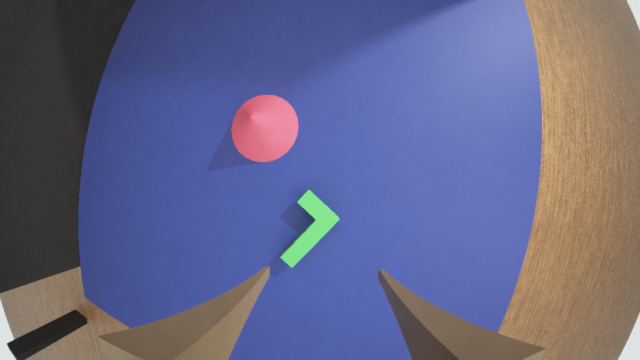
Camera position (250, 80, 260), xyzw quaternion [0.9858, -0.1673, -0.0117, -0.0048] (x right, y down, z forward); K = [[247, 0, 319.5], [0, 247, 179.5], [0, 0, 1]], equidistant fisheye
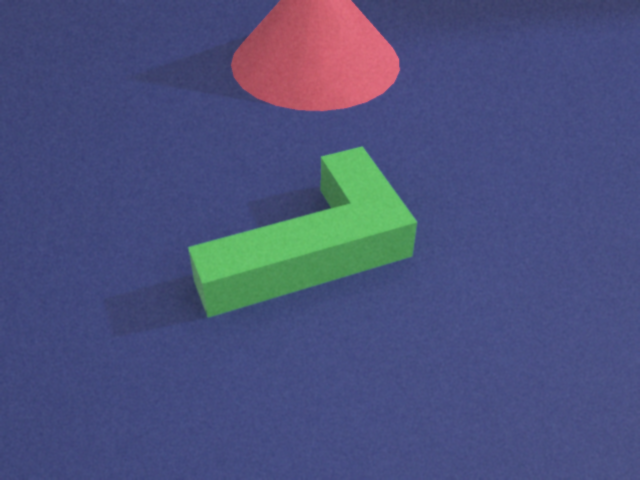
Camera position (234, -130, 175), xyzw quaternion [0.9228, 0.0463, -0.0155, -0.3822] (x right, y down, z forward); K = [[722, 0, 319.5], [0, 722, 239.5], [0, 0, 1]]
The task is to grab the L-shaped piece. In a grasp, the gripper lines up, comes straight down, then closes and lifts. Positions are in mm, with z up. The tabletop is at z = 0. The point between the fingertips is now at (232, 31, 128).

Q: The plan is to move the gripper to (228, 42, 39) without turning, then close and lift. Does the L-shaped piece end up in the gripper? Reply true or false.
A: false
